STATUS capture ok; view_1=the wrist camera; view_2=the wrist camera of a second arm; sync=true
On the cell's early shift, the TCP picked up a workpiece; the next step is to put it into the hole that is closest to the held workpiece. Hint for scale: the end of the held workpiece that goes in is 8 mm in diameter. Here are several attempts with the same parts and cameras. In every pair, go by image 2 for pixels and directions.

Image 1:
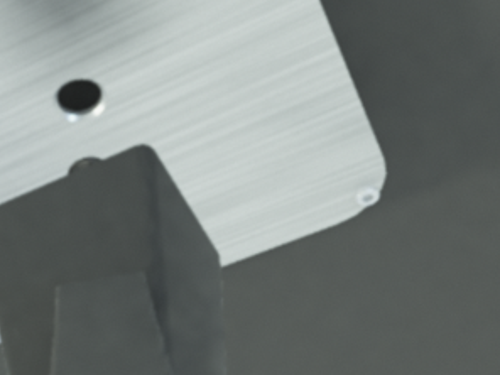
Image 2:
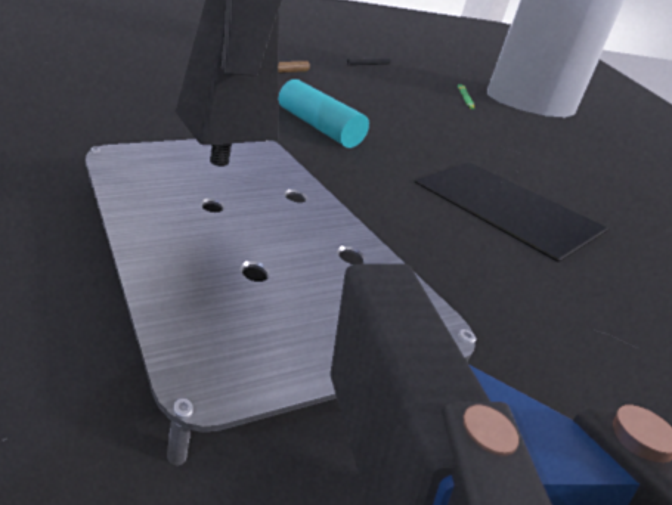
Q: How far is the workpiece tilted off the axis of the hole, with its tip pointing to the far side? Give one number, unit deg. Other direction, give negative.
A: 0.0
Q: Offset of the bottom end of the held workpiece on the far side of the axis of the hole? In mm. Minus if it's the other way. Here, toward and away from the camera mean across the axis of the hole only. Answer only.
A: 0.0
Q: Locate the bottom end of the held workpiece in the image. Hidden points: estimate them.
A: (219, 162)

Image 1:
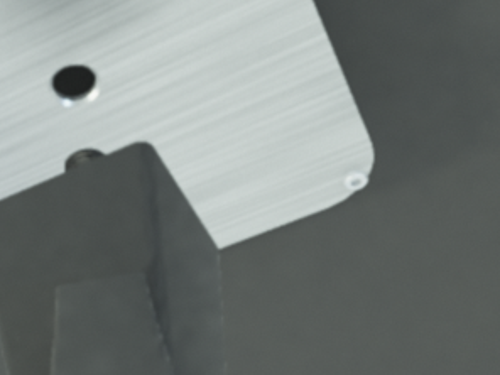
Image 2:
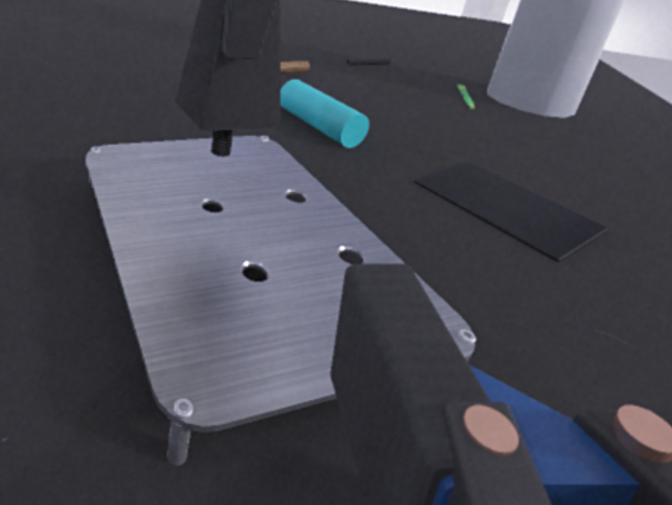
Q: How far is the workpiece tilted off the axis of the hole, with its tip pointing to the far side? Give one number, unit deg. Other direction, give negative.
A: -2.7
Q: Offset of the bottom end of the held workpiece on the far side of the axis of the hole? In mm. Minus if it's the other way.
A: -3.0
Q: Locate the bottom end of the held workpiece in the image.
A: (220, 152)

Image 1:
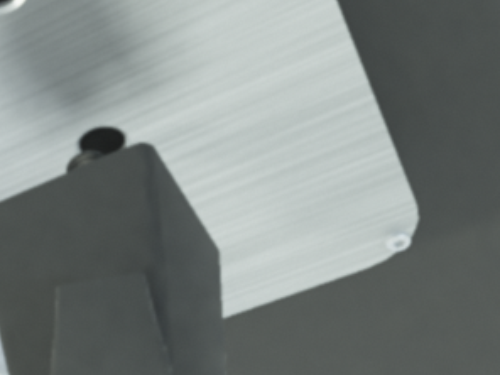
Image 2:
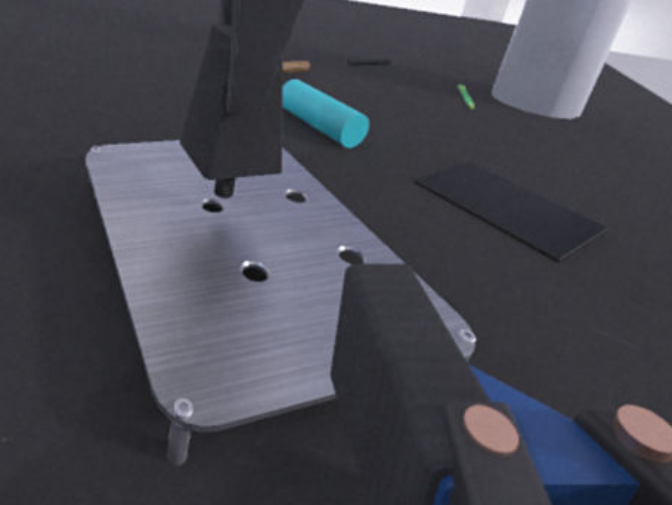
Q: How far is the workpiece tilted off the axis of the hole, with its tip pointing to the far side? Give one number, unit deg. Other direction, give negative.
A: -1.1
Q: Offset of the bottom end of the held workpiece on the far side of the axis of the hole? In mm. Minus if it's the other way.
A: -3.3
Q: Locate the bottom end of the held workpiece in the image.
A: (223, 193)

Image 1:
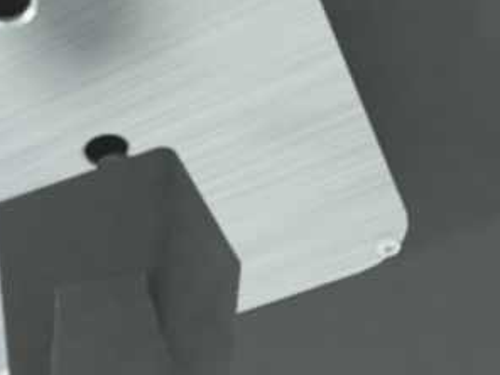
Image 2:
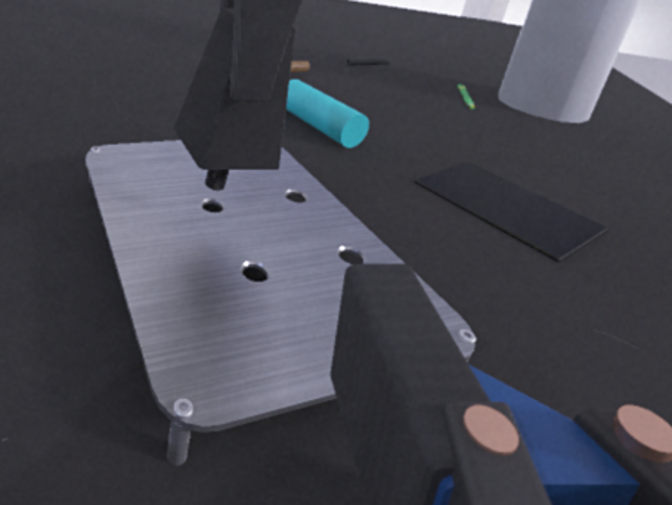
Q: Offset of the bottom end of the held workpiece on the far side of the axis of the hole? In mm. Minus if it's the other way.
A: -10.3
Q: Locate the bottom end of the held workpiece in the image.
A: (214, 185)

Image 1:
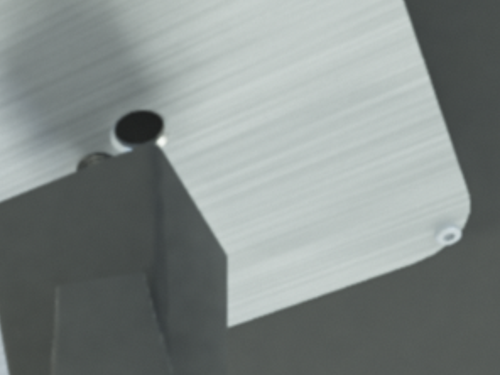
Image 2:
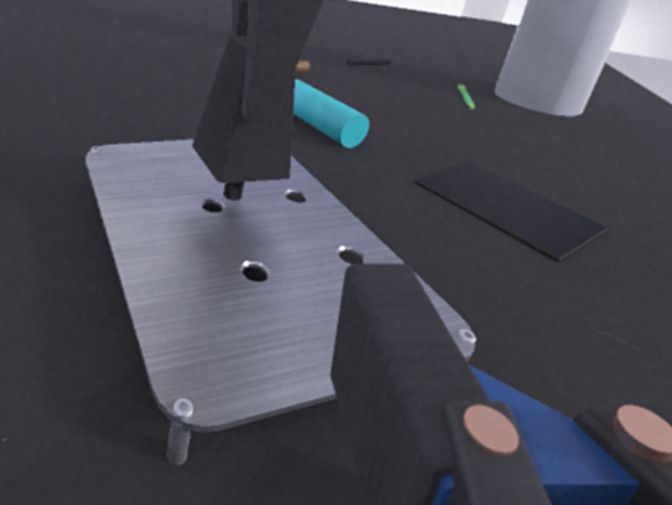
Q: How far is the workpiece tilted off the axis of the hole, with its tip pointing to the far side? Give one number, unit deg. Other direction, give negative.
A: -1.4
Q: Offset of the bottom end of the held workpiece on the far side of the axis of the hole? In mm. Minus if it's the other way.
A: 4.8
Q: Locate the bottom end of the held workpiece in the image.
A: (232, 196)
